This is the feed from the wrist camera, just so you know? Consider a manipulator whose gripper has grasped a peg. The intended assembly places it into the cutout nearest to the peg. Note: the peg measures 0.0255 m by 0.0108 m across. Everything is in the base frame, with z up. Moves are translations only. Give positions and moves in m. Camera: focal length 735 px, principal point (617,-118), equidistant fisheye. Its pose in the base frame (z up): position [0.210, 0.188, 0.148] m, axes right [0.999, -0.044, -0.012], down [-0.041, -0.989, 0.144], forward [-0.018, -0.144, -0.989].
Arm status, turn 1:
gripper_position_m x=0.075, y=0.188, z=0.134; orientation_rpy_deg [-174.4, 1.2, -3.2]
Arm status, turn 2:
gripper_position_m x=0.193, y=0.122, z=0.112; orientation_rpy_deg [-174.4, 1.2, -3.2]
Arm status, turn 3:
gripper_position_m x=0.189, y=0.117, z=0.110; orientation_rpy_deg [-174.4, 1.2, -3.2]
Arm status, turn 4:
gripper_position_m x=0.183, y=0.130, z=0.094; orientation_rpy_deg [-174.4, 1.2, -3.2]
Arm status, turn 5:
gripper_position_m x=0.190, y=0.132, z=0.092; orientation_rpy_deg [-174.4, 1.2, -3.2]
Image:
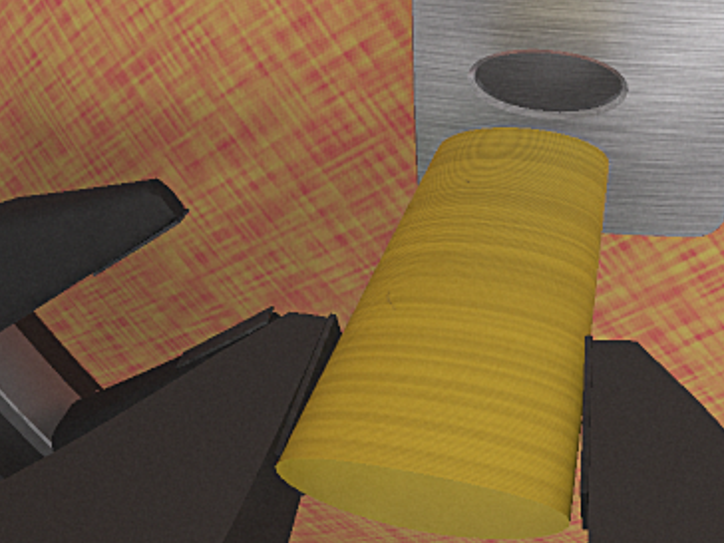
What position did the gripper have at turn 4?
x=0.183, y=0.130, z=0.094

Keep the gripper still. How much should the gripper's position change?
x=0.000, y=0.000, z=0.000
